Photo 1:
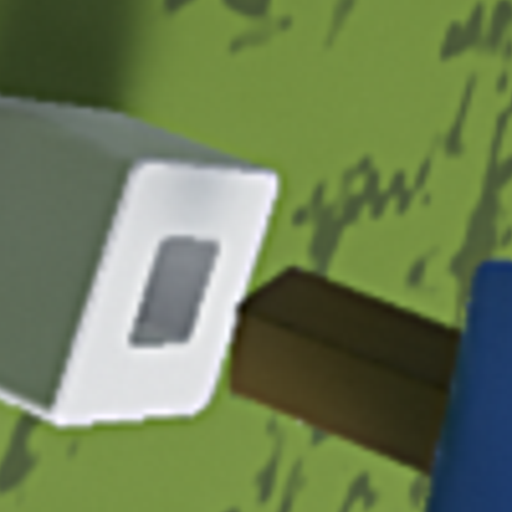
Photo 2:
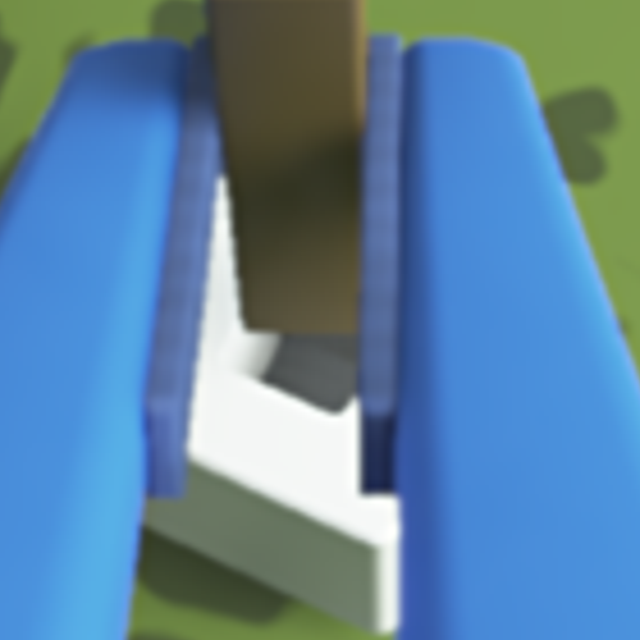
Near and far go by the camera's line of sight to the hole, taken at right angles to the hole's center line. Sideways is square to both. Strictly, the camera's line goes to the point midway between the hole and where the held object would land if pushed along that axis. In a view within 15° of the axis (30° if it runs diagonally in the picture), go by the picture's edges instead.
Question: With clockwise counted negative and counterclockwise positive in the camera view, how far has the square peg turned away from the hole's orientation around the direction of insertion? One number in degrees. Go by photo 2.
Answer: +25°
